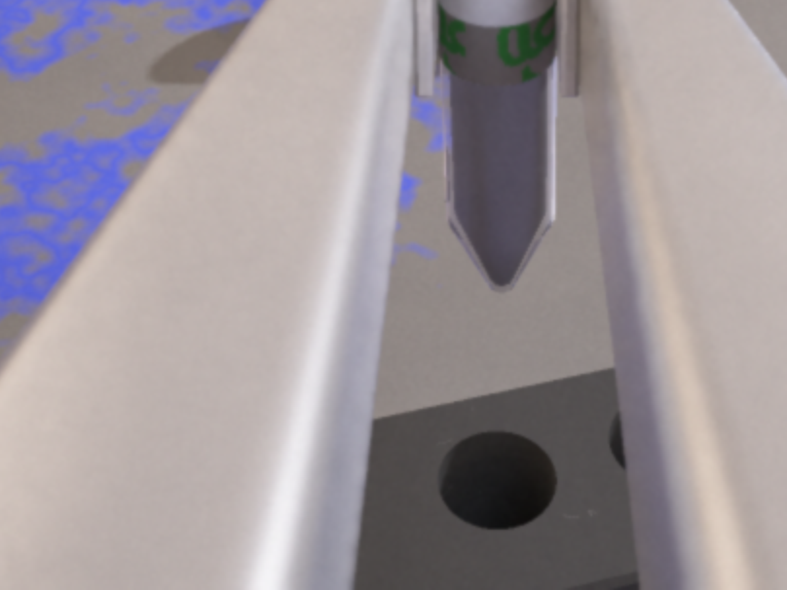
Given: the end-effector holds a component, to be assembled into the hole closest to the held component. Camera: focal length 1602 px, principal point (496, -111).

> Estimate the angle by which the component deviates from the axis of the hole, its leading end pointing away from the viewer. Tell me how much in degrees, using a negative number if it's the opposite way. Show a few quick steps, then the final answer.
If it were straight, the component would be seen about 45° from end-on
It's seen about 45° from end-on
Its back end leans 45 - 45 = 0°
So: 0
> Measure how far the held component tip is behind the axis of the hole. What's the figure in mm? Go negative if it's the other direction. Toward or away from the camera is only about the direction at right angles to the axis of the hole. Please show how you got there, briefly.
Leading end at (501, 283), hole at (497, 478)
Gap along the axis ≈ 37.8 mm
Pushed straight in, it lands at (496, 511)
Its miss has a component of 32.6 px toward the viewer
Scale that way ≈ 6.84 px/mm
Offset = 32.6 / 6.84 = 4.8 mm
So: -4.8
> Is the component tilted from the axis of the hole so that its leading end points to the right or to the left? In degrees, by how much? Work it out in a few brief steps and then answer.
Leading end at (501, 283)
30 mm back along its center line: (498, 63)
If it were straight, that would be at (506, 62)
The difference has a component of 8.4 px to the left
At about 10.06 px/mm, that's 8.4 / 10.06 = 0.8 mm
Its back end leans asin(0.8 / 30) = 2° that way, so its leading end points to the right
So: 2 deg right
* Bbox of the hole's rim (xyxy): [438, 431, 556, 529]
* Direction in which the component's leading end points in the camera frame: [0.01, 0.86, 0.52]
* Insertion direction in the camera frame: [-0.01, 0.86, 0.51]
